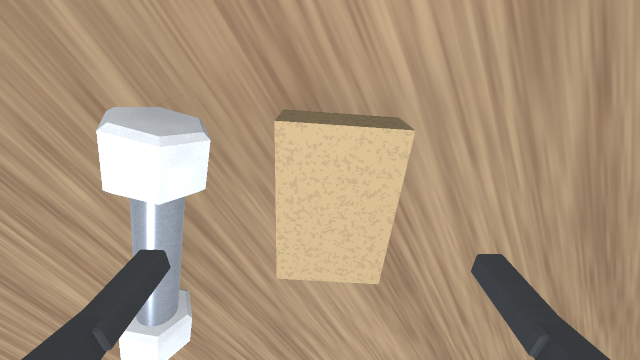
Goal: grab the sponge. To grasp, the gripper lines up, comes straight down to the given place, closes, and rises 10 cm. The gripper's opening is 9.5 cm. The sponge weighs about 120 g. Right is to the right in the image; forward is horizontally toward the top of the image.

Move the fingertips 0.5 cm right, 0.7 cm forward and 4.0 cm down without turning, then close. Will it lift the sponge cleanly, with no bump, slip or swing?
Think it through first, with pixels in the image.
Open fingertips: (226, 181) and (440, 183)
Their height above the table: 3.2 cm
Way in: clear.
Between the pads: nothing. They close 0.6 cm short of it.
Answer: No.
